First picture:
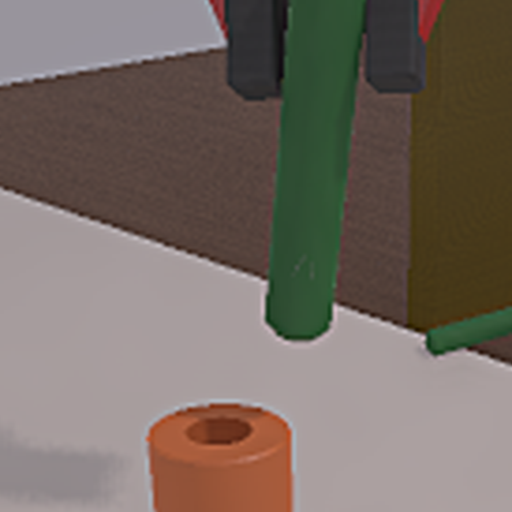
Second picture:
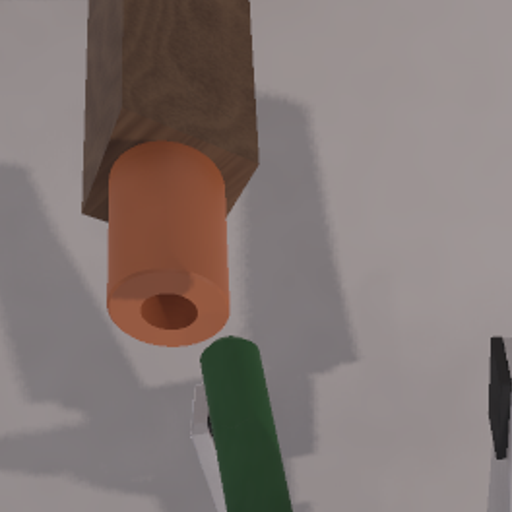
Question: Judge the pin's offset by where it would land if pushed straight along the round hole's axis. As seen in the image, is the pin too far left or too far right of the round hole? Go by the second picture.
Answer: Too far right
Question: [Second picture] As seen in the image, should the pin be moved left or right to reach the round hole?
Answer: Left
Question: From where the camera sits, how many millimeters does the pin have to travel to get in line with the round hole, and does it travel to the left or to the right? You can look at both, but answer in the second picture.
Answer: 8.6 mm, to the left
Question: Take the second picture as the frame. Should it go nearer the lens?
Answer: No
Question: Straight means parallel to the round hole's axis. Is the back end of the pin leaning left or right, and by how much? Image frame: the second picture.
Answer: Right, 7°
